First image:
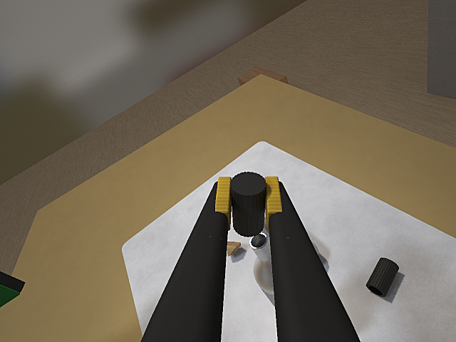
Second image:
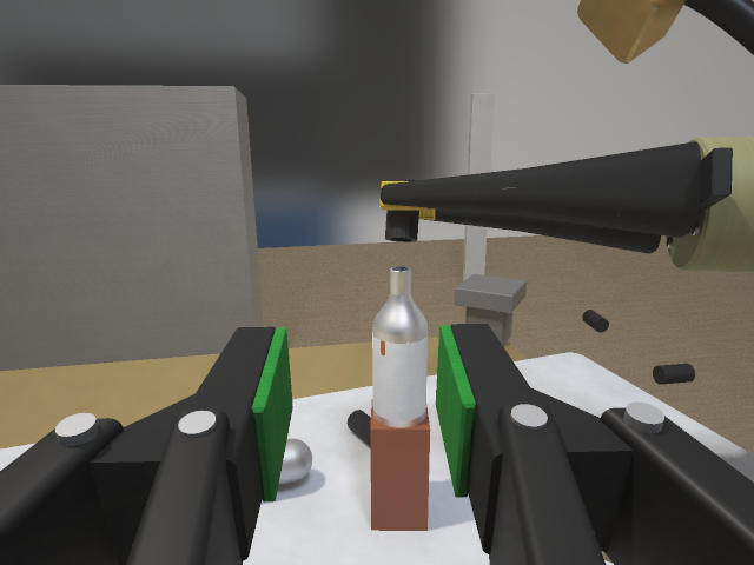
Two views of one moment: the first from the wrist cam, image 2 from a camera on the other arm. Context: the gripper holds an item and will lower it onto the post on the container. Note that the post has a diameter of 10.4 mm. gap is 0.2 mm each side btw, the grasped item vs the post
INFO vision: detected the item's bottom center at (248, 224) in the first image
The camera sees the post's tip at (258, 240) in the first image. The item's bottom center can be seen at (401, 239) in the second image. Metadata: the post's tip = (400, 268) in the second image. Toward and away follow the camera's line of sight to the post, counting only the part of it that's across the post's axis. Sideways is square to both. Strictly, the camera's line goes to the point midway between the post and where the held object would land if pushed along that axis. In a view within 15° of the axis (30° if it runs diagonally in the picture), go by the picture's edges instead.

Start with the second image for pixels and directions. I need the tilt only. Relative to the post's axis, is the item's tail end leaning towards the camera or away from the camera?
away
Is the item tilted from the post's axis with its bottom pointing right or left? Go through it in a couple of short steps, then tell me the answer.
Bottom at (401, 239)
10 mm back along its center line: (402, 219)
If it were straight, that would be at (401, 219)
The difference has a component of 1.3 px right
At about 2.09 px/mm, that's 1.3 / 2.09 = 0.6 mm
Its tail end leans asin(0.6 / 10) = 3° that way, so its bottom points left
Final answer: left
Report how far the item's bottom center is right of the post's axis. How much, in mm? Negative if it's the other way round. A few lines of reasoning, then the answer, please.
Bottom at (401, 239), post at (400, 268)
Gap along the axis ≈ 14.6 mm
Pushed straight on, it lands at (400, 268)
Its miss has a component of 0.3 px right
Scale that way ≈ 2.04 px/mm
Offset = 0.3 / 2.04 = 0.1 mm
Final answer: +0.1
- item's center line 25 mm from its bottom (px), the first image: (248, 187)
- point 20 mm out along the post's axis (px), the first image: (244, 217)
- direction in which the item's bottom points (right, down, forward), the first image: [0.05, 0.77, 0.63]
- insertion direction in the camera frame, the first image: [0.41, 0.71, 0.57]
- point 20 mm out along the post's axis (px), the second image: (400, 228)
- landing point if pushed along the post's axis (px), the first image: (258, 240)
